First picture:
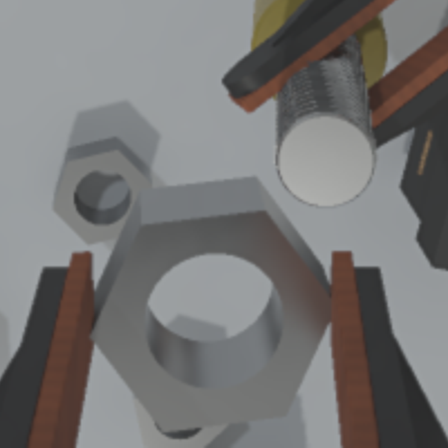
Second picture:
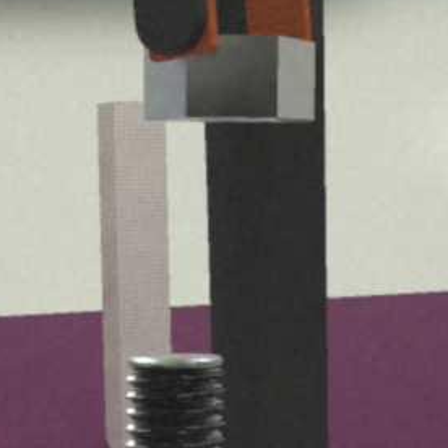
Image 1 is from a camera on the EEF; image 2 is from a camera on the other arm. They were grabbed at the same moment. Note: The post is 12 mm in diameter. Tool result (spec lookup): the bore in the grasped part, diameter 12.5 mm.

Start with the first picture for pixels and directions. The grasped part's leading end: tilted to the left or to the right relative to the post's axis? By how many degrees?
left, 6°
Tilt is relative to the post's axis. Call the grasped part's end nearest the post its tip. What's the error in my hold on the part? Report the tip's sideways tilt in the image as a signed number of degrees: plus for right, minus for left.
-6°
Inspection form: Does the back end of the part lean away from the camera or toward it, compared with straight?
The back end leans 5° toward the camera.
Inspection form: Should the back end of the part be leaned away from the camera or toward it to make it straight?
The back end should be leaned 5° away from the camera.
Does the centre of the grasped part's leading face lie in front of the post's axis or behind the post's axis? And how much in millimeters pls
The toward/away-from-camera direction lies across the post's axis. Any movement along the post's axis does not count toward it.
behind, 0.4 mm
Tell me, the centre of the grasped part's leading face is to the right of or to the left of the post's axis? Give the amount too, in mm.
left, 11.9 mm
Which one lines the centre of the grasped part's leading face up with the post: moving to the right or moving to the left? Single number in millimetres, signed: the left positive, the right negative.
-11.9
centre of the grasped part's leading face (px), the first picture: (208, 278)
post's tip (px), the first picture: (325, 161)
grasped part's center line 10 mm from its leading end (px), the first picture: (214, 320)
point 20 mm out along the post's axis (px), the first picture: (330, 236)
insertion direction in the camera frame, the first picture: [0.03, -0.17, 0.98]
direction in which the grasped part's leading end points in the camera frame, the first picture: [-0.07, -0.09, 0.99]
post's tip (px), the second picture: (175, 356)
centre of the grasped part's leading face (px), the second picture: (228, 121)
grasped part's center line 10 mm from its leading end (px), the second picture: (229, 43)
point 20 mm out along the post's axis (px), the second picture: (175, 189)
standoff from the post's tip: 29.7 mm
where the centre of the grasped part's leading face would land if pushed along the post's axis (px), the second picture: (229, 351)
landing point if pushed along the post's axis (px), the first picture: (222, 161)
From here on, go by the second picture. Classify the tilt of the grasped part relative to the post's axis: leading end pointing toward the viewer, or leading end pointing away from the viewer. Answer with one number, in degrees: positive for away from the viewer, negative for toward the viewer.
8
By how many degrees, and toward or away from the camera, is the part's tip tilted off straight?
8 degrees, away from the camera.
